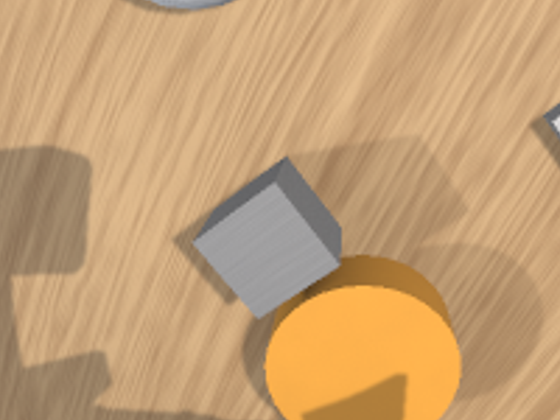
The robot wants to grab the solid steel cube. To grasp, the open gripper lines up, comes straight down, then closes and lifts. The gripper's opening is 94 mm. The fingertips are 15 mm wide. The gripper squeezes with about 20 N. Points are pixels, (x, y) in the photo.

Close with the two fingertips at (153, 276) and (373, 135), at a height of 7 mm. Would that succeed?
Yes.
